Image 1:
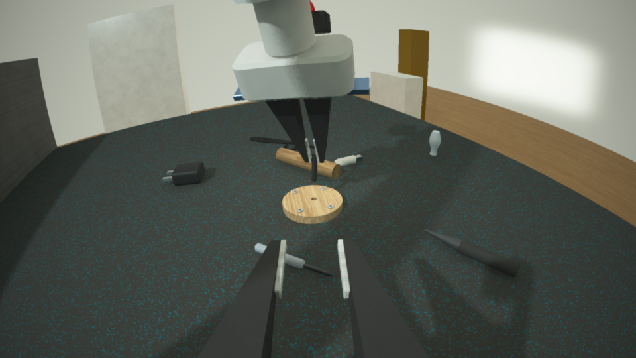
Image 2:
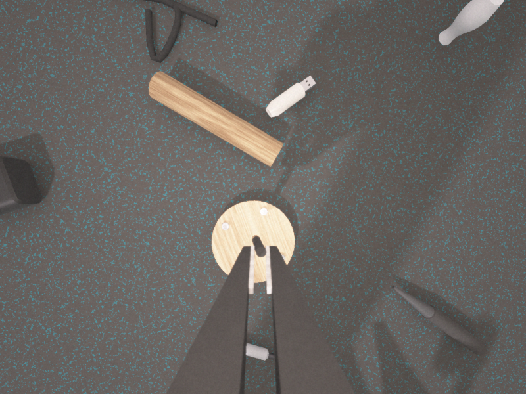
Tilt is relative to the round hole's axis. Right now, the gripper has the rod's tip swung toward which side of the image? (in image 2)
Left

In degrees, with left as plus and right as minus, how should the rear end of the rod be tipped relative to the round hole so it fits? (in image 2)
+4°

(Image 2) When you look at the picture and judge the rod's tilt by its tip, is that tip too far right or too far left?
The tip is too far left.

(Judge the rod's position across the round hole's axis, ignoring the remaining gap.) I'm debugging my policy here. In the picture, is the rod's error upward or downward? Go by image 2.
Upward
